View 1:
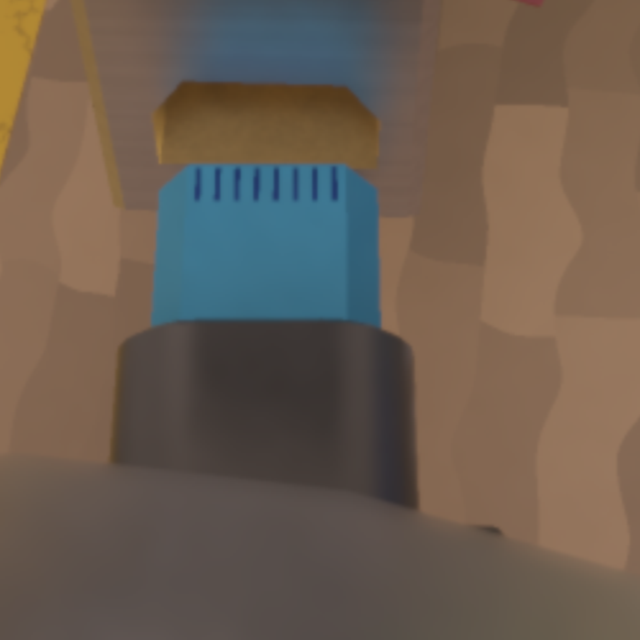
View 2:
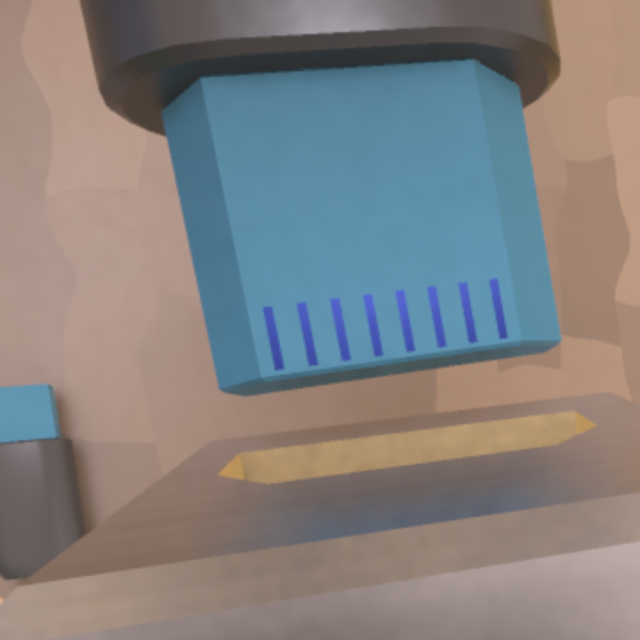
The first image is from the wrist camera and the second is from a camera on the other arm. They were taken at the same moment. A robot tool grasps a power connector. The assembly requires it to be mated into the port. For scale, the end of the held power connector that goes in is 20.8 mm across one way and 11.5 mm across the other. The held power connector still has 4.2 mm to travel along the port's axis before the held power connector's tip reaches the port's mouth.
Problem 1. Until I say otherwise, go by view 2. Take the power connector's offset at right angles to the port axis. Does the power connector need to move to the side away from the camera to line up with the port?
No

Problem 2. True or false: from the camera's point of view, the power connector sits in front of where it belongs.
False

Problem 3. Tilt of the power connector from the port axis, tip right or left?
right

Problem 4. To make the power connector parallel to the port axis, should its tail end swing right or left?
right

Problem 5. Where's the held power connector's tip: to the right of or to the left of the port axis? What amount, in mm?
0 mm

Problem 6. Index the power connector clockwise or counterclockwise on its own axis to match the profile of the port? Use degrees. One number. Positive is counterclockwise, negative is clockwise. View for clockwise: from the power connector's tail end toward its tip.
0

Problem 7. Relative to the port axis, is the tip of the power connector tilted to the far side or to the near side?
near side

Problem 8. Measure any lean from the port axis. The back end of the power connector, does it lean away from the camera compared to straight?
Yes
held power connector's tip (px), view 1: (269, 193)
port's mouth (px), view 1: (266, 126)
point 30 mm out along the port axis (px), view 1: (245, 407)
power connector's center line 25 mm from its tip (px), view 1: (264, 442)
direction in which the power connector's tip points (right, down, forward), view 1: [-0.01, -0.88, 0.47]
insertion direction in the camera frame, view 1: [0.02, -0.81, 0.58]
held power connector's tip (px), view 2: (399, 368)
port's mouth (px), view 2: (415, 445)
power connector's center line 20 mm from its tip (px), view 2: (338, 43)
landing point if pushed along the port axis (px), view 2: (408, 434)
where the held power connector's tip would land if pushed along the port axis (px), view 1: (271, 159)
